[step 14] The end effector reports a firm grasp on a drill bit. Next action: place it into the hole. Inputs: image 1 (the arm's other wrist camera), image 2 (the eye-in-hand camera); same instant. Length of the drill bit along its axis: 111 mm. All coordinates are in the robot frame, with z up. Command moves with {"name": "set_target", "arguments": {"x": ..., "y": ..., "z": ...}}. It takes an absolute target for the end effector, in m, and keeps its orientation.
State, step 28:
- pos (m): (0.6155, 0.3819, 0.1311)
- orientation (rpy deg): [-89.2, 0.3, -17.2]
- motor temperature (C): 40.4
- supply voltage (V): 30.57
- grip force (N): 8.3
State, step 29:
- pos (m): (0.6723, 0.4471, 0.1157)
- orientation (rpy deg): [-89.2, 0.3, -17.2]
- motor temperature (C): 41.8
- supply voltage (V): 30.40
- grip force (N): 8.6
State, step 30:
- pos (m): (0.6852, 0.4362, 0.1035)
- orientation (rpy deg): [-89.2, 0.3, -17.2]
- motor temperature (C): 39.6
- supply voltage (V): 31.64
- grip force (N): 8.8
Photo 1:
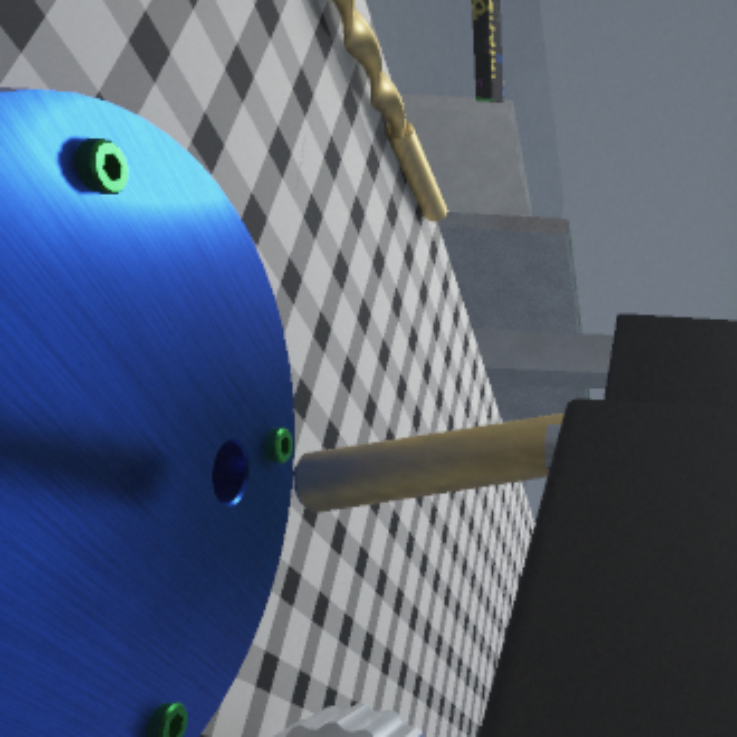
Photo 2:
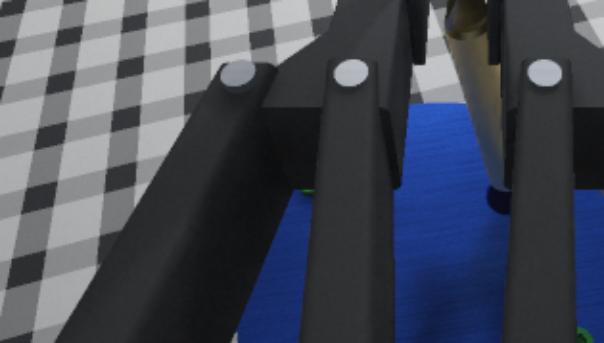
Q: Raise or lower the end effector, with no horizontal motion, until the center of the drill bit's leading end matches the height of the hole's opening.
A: {"name": "set_target", "arguments": {"x": 0.6852, "y": 0.4362, "z": 0.0915}}
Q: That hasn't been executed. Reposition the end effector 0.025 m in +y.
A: {"name": "set_target", "arguments": {"x": 0.6852, "y": 0.4612, "z": 0.1035}}
